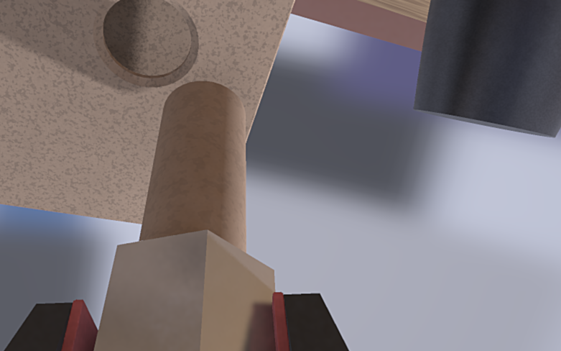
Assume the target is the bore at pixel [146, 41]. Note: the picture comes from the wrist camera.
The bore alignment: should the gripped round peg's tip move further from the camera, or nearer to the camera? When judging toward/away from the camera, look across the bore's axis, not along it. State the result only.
nearer
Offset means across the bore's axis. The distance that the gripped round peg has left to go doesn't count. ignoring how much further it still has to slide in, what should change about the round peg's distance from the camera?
make it closer
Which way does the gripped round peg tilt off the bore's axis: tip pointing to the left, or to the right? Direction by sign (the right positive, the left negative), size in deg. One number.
1.9
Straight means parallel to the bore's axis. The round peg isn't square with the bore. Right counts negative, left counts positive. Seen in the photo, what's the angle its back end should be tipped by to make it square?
-1.9°
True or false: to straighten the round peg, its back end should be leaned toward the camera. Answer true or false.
true
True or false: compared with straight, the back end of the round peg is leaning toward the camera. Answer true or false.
false
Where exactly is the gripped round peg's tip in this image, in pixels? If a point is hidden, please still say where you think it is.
(204, 116)
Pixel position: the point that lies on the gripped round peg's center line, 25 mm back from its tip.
(198, 185)
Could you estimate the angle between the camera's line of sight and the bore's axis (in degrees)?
28.4
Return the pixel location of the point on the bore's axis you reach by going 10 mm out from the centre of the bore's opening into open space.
(142, 62)
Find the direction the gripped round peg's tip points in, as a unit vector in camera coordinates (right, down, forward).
[0.01, -0.75, 0.66]
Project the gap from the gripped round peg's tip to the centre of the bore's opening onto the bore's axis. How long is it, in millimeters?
9.3 mm
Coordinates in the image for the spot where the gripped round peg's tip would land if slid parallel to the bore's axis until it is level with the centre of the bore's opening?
(205, 96)
